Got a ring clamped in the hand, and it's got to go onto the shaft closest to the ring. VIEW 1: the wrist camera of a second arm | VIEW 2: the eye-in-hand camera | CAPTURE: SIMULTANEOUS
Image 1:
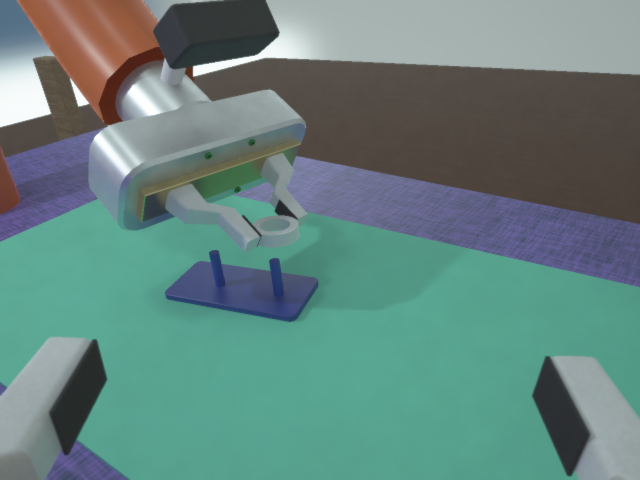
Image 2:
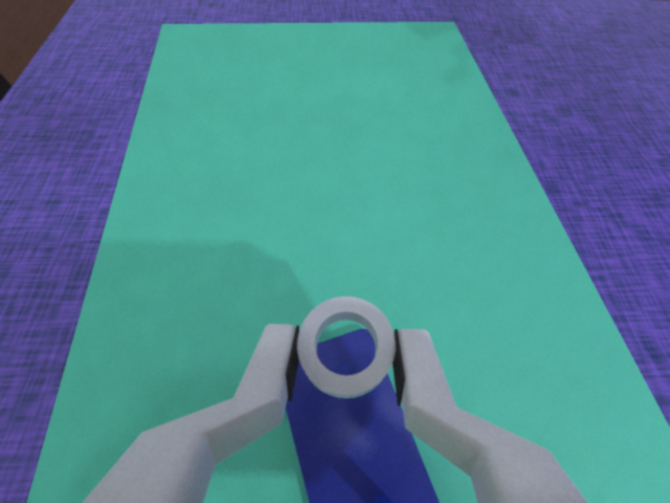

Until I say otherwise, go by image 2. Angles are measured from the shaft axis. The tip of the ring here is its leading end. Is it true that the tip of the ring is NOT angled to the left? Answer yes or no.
yes
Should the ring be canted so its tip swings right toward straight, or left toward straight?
Left
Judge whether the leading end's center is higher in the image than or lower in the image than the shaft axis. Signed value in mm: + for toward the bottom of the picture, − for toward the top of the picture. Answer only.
-4.1
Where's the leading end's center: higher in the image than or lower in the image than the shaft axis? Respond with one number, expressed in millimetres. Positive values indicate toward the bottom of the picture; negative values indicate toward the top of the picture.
-4.1
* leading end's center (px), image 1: [276, 237]
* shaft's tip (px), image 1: [274, 260]
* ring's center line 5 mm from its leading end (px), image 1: [275, 229]
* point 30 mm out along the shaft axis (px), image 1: [268, 218]
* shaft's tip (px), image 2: [345, 372]
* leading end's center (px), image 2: [346, 348]
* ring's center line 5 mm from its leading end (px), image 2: [346, 344]
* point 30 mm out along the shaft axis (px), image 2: [350, 353]
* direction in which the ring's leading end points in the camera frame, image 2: [0.00, 0.49, 0.87]
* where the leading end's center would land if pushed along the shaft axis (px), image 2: [343, 360]
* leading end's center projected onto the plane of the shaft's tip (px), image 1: [279, 262]
